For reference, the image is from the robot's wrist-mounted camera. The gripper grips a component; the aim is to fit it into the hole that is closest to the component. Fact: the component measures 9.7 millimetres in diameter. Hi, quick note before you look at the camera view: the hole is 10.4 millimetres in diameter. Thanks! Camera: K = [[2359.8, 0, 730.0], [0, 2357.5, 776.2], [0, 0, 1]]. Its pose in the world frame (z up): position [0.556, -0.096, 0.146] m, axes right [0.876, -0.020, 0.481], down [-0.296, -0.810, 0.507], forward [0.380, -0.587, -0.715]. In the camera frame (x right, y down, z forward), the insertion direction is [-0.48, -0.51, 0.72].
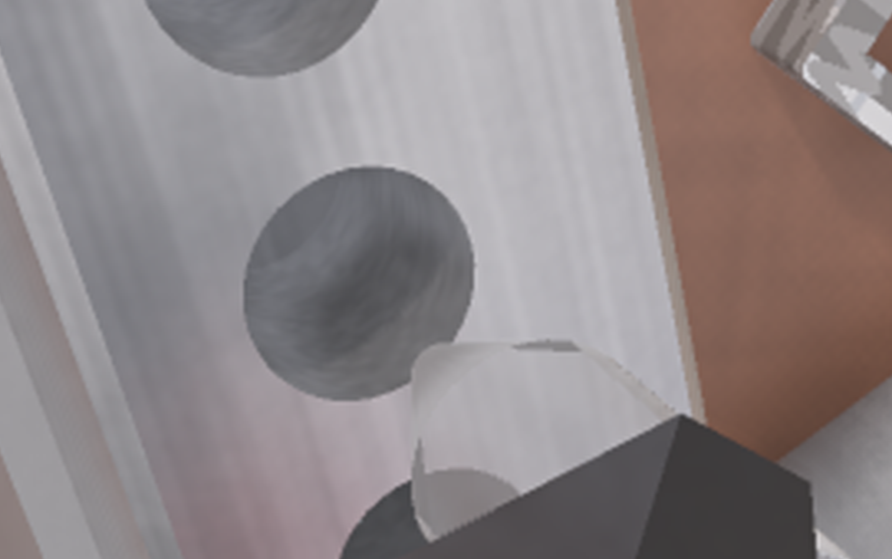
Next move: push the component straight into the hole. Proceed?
Yes. It's lined up and straight, so guide it straight in.

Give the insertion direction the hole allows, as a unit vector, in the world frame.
[0.00, 0.00, -1.00]

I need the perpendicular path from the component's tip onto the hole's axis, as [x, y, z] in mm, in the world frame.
[0.2, 0.2, 0.0]

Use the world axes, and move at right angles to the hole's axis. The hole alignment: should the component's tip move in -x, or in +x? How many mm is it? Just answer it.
0.2 mm +x
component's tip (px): (439, 372)
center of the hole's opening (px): (361, 286)
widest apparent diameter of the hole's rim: 245 px
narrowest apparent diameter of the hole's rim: 219 px
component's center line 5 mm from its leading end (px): (491, 422)
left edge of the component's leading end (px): (411, 378)
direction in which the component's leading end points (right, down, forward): [-0.48, -0.51, 0.71]
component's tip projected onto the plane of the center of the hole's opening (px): (358, 292)
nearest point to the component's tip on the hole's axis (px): (443, 366)
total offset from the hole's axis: 0.3 mm
